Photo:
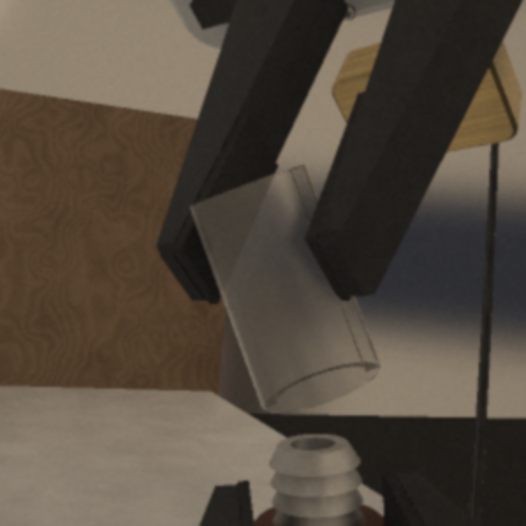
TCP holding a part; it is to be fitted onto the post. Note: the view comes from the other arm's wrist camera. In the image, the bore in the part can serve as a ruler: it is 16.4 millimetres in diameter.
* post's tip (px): [312, 443]
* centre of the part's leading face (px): [321, 386]
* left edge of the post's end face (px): [277, 445]
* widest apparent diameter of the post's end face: 71 px
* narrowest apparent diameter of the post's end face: 20 px
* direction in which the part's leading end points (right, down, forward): [0.34, 0.94, -0.07]
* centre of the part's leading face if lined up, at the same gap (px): [307, 381]
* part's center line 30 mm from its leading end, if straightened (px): [307, 211]
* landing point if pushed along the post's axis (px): [326, 450]

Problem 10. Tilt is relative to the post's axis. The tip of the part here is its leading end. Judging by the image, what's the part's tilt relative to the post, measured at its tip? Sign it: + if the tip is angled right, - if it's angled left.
16°

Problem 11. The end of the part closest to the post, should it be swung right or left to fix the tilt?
It should be swung left.

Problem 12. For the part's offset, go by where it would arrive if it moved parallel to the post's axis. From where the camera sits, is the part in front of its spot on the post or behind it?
in front

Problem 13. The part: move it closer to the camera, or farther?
Farther

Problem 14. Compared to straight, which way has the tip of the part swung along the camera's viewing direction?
Away from the camera

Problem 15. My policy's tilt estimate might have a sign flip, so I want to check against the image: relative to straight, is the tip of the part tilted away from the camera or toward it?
The tip is tilted away from the camera.
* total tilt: 16°
